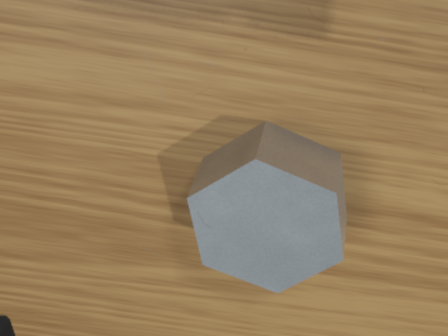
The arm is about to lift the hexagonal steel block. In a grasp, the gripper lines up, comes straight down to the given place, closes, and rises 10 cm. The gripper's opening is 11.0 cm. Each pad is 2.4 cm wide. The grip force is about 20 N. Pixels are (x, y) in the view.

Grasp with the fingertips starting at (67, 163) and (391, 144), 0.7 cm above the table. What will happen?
It's held firmly, and lifts cleanly.
